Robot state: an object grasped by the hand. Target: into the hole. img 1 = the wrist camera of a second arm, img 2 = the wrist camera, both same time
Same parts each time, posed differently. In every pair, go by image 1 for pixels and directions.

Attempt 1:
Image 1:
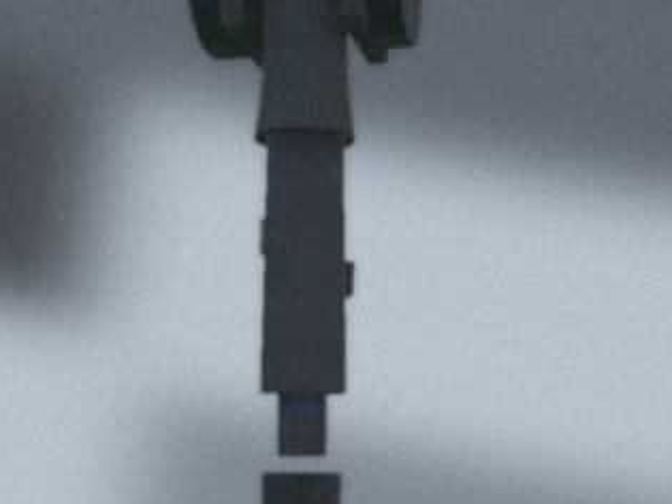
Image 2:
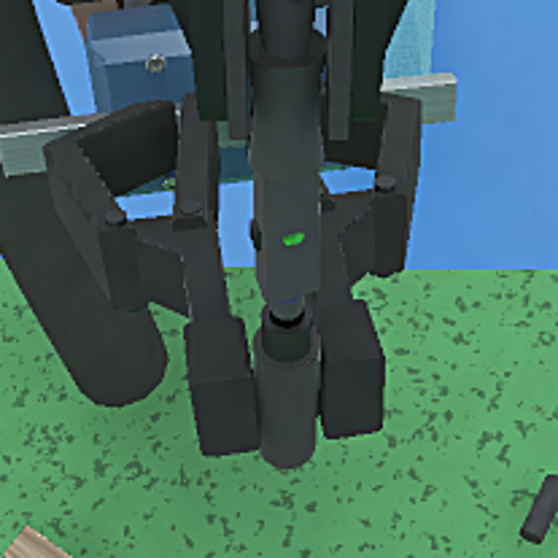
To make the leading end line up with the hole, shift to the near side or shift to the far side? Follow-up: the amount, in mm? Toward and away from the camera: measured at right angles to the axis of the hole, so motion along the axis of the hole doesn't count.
0.0 mm
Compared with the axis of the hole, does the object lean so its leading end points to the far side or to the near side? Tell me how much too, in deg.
0.0°
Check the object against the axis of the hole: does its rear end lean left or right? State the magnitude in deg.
0.0°
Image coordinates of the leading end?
(302, 456)
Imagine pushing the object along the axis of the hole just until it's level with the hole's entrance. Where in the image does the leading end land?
(301, 472)

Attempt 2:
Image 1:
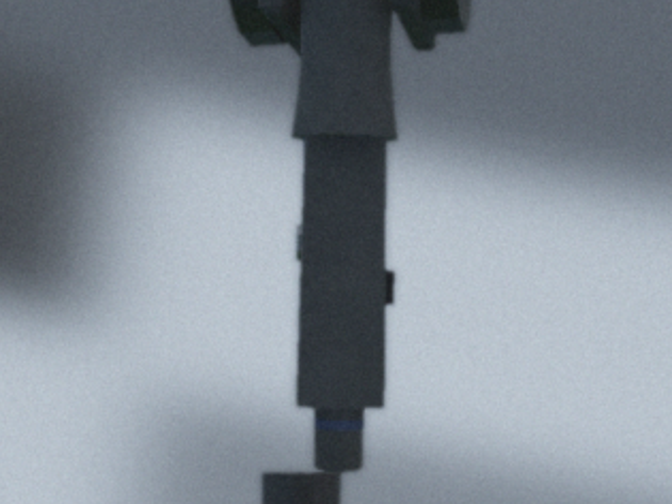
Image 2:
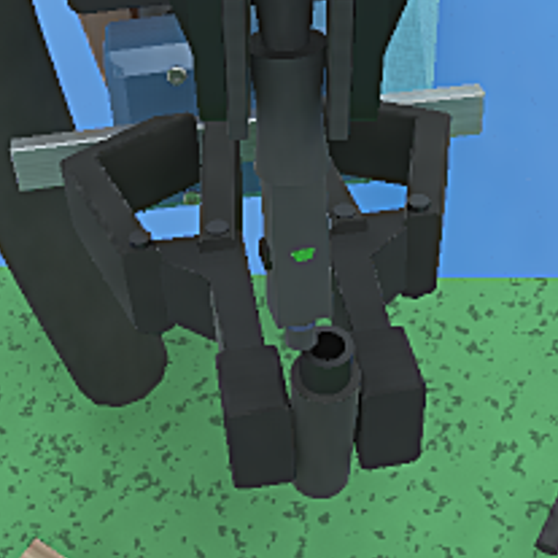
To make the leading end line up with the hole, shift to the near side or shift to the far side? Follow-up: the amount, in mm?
Far side, 1.6 mm
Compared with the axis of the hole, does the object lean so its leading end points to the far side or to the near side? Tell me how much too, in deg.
Far side, 9.6°
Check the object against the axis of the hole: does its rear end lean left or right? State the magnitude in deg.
Right, 0.3°
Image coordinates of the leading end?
(338, 468)
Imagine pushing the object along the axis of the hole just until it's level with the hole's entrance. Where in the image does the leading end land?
(338, 473)

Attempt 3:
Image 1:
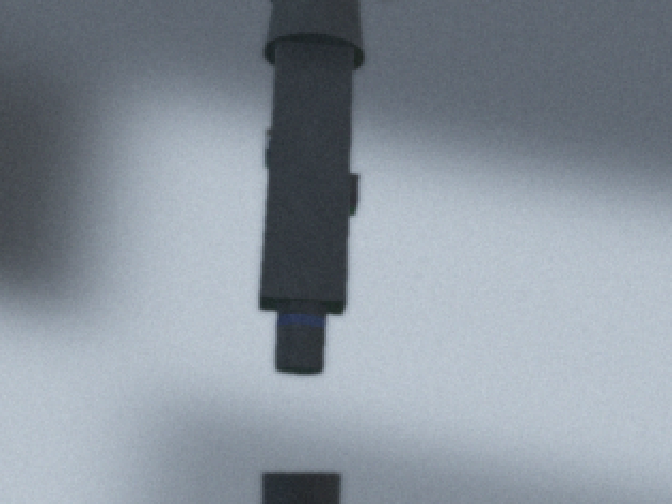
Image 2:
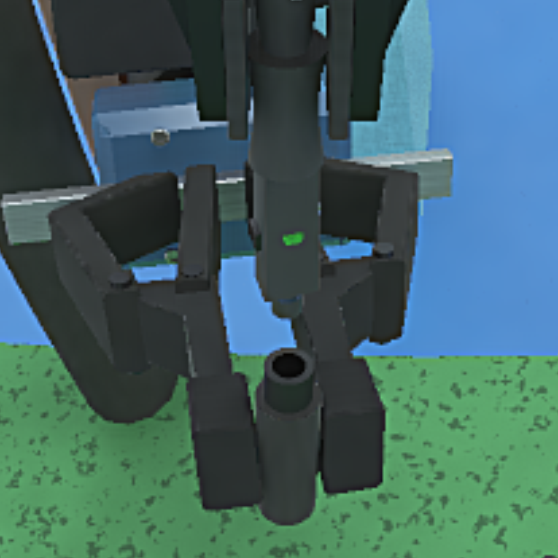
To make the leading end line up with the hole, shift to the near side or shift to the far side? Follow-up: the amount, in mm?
Far side, 3.0 mm
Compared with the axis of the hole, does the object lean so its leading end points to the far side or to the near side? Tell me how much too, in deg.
Near side, 6.1°
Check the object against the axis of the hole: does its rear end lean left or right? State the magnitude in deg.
Right, 2.2°
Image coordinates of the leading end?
(299, 371)
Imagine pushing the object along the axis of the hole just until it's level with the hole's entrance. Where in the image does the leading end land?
(298, 473)
